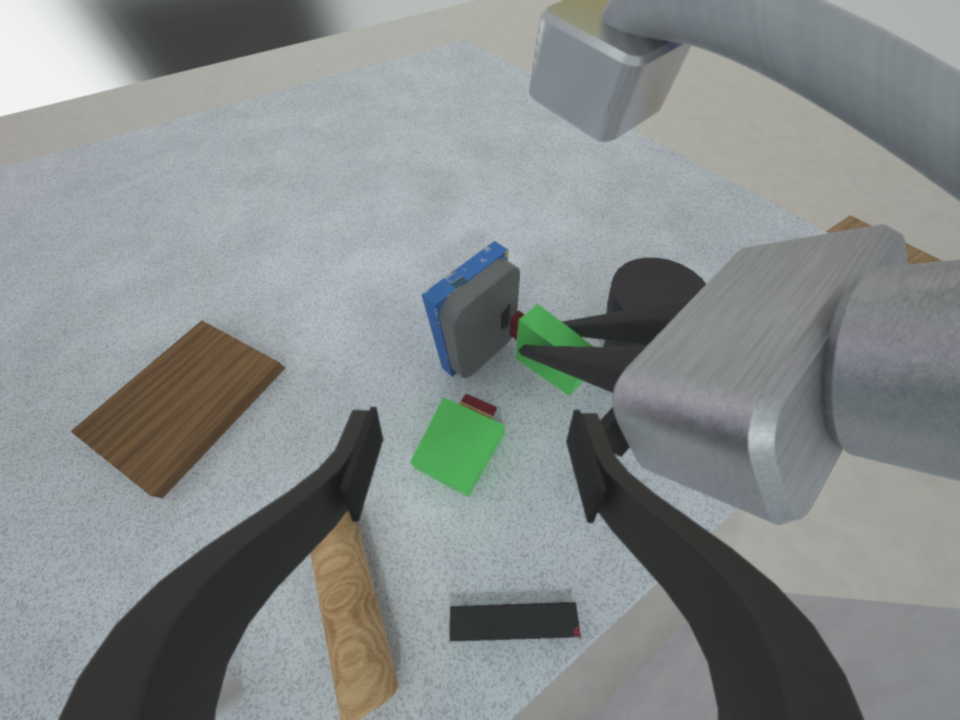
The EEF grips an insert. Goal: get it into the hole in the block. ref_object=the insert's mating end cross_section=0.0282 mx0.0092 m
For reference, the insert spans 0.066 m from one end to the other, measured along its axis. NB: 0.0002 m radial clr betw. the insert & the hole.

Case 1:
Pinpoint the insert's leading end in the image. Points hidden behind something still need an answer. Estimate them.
x=513, y=324

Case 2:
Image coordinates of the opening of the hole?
x=505, y=318

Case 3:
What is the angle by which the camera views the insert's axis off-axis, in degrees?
68

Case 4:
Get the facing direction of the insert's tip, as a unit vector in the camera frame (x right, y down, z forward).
[-0.72, -0.58, 0.39]

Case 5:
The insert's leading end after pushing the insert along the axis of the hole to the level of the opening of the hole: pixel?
x=505, y=318

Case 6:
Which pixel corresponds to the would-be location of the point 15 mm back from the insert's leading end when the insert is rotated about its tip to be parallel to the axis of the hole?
x=528, y=334
